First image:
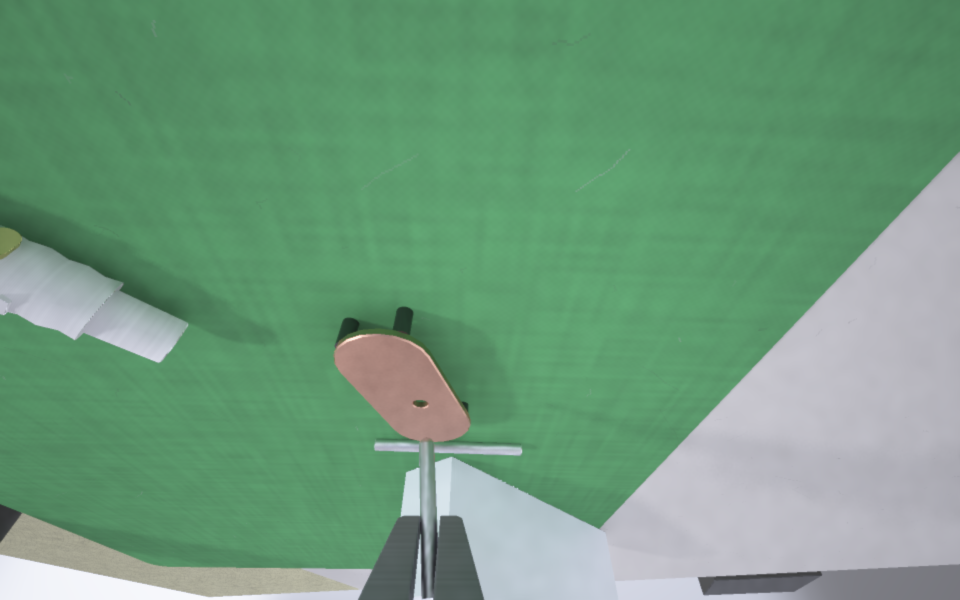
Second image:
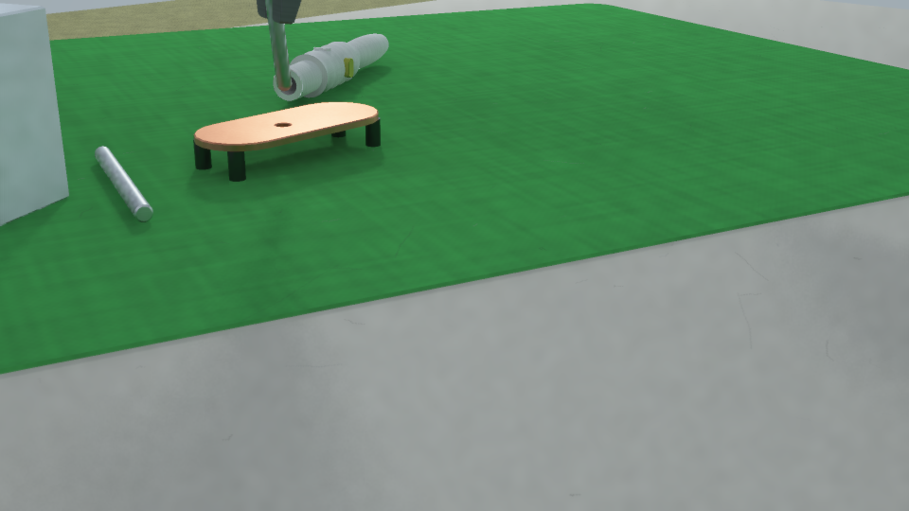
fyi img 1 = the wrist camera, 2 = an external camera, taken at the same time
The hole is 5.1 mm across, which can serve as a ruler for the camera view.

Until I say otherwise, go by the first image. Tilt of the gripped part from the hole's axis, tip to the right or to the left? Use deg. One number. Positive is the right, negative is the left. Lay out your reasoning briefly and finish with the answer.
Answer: Tip at [426, 437]
30 mm back along its center line: [429, 551]
If it were straight, that would be at [415, 550]
The difference has a component of 14.7 px to the right
At about 3.87 px/mm, that's 14.7 / 3.87 = 3.8 mm
Its tail end leans asin(3.8 / 30) = 7° that way, so its tip points to the left
Final answer: -7

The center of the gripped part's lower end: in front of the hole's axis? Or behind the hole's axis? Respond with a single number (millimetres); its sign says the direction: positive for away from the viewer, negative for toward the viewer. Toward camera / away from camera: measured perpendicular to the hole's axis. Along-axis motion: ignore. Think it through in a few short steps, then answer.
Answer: The first image: tip at [426, 437], hole at [420, 404]
The second image: tip at [285, 90], hole at [283, 124]
Let g be the gap along the axis, d the offset away from the first image's camera, and s the offset to the right in the first image
s ≈ 3.1 mm
In the first image it looks 9.8 mm out along the axis: 0.87 g + 0.49 d - 0.01 s = 9.8
In the second image it looks 1.2 mm across the axis (right is positive): -0.97 d + 0.23 s = 1.2
Solving: g = 11.6 mm, d = -0.5 mm
Final answer: -0.5

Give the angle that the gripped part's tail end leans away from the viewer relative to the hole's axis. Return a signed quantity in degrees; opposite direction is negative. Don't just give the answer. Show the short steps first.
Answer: If it were straight, the gripped part would be seen about 65° from end-on
It's seen about 72° from end-on
Its tail end leans 72 - 65 = 7° away from the viewer, so its tip points toward the viewer
Final answer: 7

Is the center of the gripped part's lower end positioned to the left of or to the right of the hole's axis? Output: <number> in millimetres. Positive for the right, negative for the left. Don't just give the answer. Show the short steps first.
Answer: Tip at [426, 437], hole at [420, 404]
Gap along the axis ≈ 11.5 mm
Pushed straight in, it lands at [429, 404]
Its miss has a component of 9.3 px to the right
Scale that way ≈ 3.06 px/mm
Offset = 9.3 / 3.06 = 3.0 mm
Final answer: 3.0
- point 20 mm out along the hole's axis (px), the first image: [413, 465]
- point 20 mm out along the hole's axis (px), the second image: [279, 61]
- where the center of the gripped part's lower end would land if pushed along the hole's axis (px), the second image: [286, 126]
